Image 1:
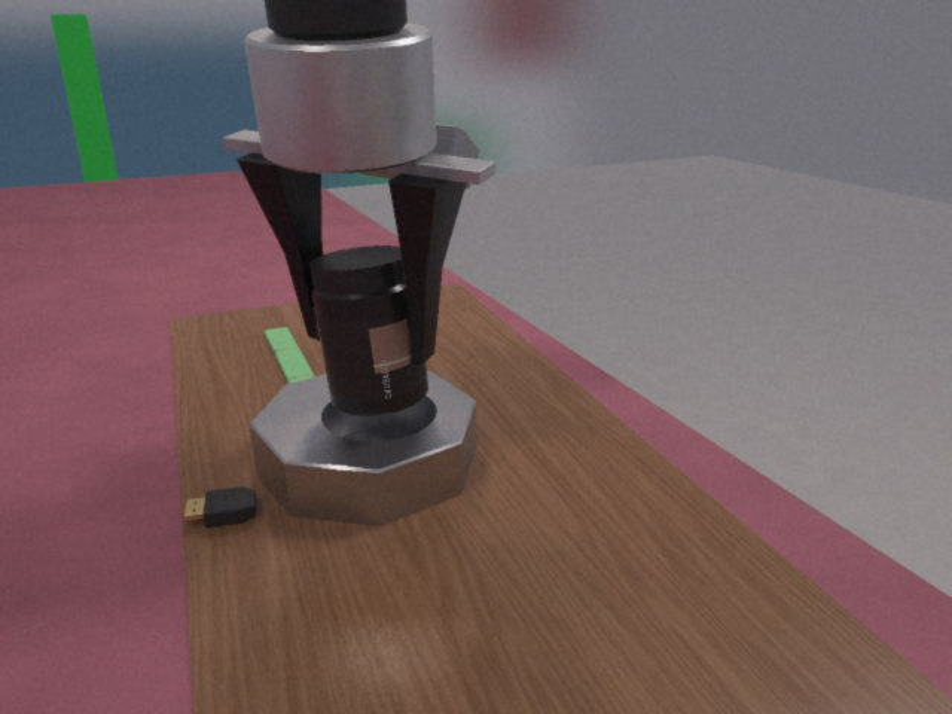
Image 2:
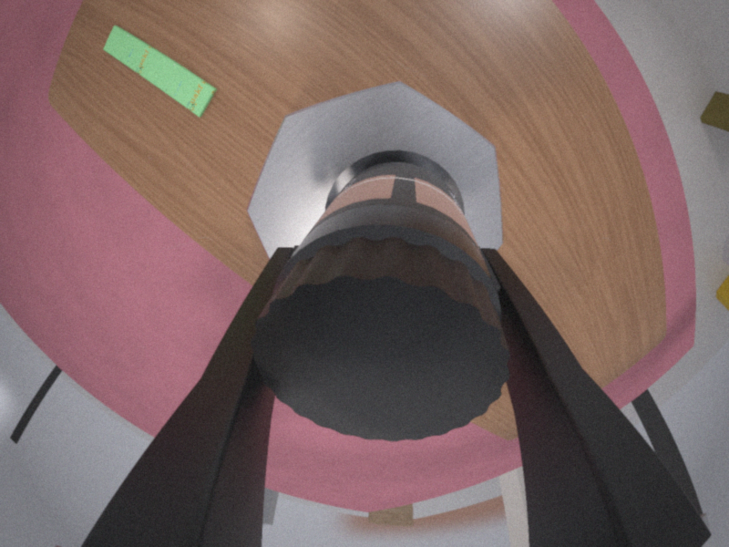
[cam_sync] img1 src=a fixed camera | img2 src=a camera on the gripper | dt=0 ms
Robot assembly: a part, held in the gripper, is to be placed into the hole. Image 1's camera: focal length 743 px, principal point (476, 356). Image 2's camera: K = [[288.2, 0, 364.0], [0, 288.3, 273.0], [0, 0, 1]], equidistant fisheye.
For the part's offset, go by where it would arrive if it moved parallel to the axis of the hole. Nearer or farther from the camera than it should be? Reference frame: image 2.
nearer
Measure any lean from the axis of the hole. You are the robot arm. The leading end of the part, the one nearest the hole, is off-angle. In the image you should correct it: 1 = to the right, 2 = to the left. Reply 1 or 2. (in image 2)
2
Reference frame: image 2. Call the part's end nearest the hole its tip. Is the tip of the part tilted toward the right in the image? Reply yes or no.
yes
